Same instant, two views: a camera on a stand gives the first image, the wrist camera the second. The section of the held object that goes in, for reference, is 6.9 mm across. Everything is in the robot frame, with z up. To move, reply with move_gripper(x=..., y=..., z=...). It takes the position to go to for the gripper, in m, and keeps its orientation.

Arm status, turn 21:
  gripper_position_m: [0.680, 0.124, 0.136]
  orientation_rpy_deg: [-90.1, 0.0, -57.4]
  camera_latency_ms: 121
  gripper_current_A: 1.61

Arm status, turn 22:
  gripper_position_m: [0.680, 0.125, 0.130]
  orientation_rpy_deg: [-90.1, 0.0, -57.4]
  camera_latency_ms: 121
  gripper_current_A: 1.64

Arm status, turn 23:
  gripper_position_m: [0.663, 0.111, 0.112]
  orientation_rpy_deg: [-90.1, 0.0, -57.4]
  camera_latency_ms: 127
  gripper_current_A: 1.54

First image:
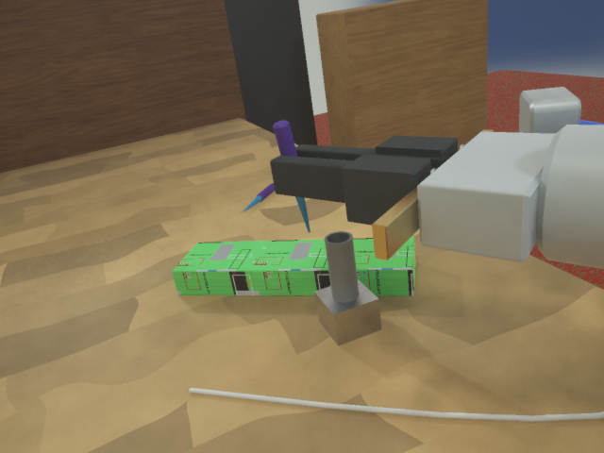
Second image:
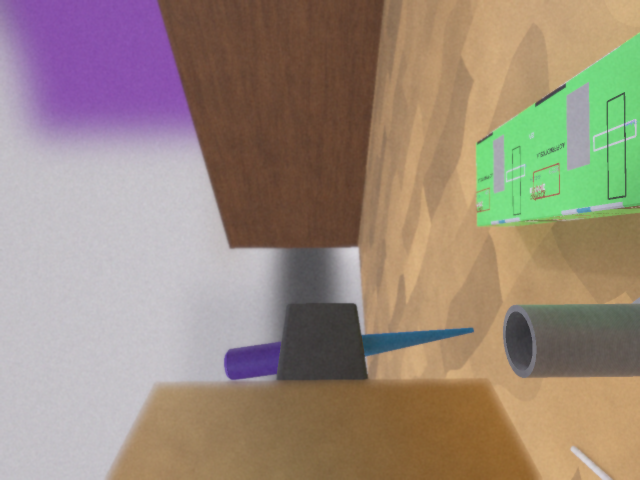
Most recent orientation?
[-90.1, 0.0, -57.4]
